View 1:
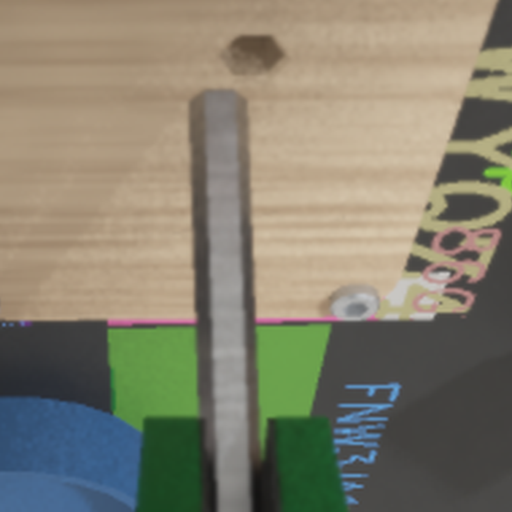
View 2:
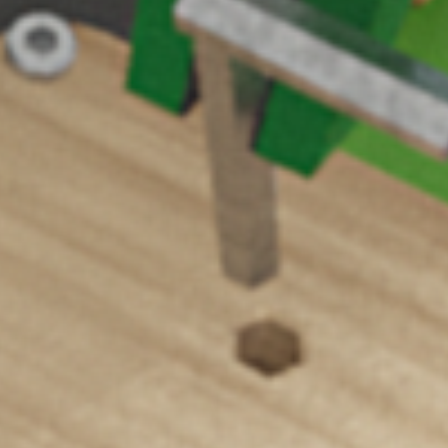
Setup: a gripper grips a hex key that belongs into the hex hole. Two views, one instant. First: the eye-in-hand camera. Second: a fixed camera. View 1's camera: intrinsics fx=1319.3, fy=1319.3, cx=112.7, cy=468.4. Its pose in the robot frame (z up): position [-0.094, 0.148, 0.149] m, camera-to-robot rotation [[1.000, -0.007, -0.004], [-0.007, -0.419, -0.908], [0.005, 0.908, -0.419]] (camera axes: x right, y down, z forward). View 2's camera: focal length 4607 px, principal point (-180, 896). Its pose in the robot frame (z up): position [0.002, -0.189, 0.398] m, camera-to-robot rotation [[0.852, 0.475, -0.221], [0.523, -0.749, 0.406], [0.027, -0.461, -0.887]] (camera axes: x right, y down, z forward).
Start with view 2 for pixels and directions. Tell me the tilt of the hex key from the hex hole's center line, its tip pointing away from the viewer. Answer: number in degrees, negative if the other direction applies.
17
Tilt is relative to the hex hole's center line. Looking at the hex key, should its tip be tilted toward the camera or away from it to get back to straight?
toward
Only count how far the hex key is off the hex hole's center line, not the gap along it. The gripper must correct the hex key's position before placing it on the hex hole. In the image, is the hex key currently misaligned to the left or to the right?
To the left
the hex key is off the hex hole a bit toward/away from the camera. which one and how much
away, 4 mm
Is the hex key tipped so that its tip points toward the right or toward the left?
Its tip points toward the right.
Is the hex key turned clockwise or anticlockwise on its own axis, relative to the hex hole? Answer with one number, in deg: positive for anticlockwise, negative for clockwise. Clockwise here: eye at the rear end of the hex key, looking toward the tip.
0
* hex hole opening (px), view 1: (251, 59)
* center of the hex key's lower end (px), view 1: (217, 97)
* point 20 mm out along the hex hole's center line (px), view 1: (261, 217)
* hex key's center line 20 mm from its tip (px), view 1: (224, 290)
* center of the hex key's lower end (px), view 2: (251, 260)
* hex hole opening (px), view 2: (268, 343)
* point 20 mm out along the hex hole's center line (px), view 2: (294, 212)
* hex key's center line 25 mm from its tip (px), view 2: (241, 162)
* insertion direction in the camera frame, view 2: [-0.03, 0.46, 0.89]
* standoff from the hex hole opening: 7 mm
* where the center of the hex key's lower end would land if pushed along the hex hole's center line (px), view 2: (242, 305)
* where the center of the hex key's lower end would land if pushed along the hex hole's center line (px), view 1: (215, 44)
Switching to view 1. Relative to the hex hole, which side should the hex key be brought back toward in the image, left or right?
Right
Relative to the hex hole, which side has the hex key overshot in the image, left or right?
Left
